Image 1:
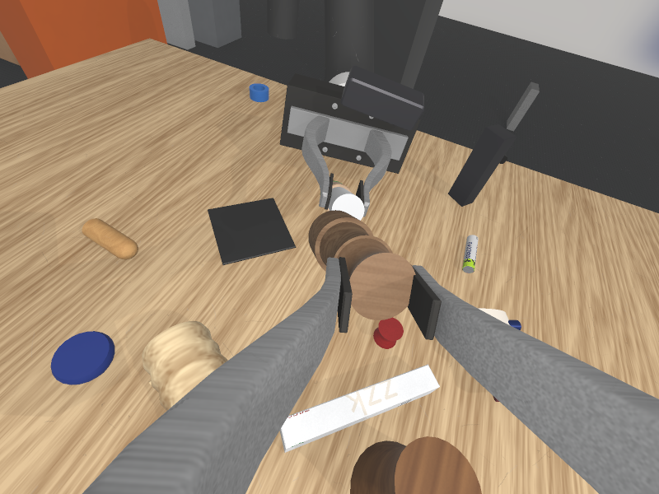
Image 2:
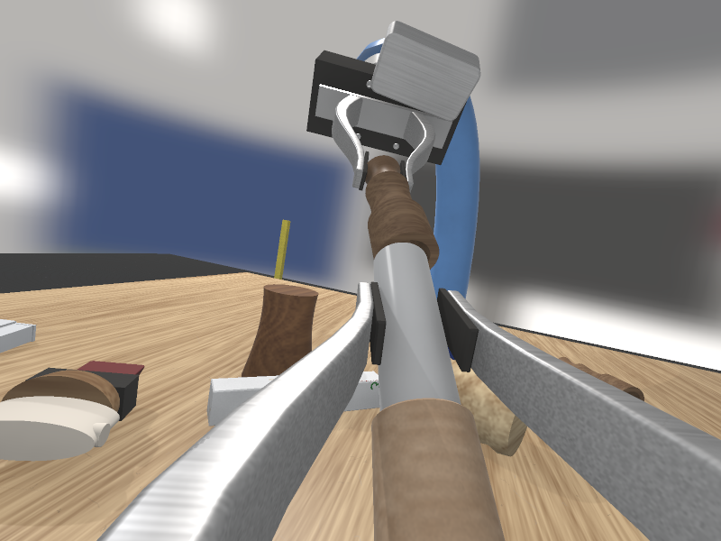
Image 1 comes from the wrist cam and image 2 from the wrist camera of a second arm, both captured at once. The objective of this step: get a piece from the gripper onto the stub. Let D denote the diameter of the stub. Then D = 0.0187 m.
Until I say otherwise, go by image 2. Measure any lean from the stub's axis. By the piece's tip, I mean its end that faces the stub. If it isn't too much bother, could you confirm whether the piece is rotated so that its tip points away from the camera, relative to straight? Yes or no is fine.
Yes
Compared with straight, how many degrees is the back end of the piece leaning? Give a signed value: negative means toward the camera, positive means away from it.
-3.8°
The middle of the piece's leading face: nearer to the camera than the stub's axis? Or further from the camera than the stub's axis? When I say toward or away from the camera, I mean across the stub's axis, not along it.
Further
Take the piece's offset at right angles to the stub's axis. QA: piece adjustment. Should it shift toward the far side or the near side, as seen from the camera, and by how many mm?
Near side, 13.9 mm
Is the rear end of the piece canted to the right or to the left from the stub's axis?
Left
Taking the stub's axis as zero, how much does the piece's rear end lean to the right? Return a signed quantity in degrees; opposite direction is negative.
-5.1
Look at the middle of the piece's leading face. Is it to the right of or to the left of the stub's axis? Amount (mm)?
Right, 2.8 mm
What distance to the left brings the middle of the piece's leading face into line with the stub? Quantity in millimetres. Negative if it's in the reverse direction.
+2.8
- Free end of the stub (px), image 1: (348, 210)
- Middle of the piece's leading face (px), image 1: (334, 236)
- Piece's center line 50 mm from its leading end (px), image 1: (361, 265)
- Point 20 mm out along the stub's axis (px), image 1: (353, 216)
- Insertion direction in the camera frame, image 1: [-0.07, -0.26, 0.96]
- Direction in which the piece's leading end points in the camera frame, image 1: [-0.18, -0.24, 0.95]
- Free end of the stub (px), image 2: (400, 263)
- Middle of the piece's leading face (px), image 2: (406, 258)
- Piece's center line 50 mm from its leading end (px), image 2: (387, 193)
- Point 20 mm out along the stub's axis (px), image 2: (395, 230)
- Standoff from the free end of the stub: 18.8 mm
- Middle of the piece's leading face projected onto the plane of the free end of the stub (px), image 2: (412, 290)
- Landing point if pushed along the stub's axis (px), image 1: (331, 229)
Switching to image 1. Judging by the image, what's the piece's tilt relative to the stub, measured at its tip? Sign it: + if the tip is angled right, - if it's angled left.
-6.3°
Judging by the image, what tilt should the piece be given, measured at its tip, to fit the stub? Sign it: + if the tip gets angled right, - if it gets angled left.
6.3°
